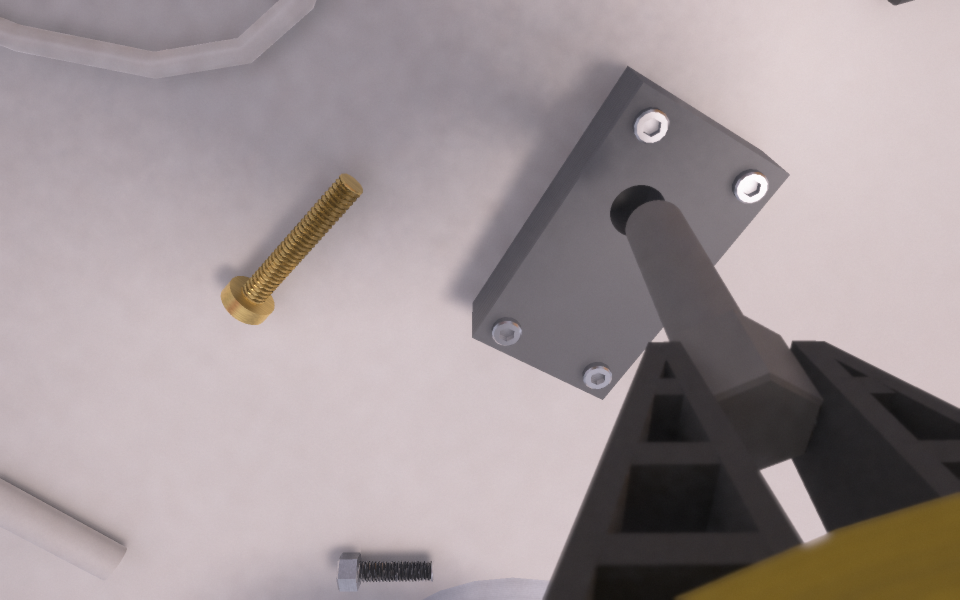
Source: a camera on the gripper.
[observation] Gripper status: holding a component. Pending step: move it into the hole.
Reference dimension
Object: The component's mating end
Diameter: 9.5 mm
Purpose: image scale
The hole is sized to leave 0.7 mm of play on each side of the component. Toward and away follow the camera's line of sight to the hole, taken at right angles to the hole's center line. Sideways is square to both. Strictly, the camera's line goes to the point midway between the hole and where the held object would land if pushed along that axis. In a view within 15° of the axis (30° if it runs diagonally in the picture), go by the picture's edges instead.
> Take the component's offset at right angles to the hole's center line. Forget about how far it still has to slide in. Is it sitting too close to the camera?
Yes
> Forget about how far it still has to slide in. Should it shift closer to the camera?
No
